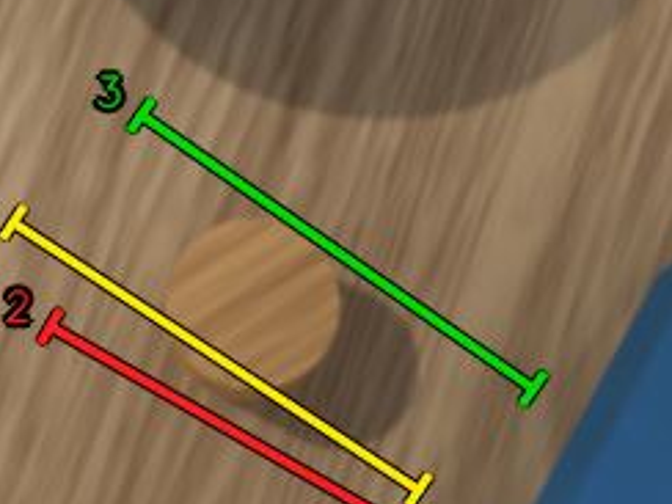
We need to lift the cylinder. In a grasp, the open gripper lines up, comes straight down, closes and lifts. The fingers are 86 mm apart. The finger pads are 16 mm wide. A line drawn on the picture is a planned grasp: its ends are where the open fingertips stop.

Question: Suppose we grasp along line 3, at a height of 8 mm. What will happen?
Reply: A finger catches its edge, and pushes it aside.
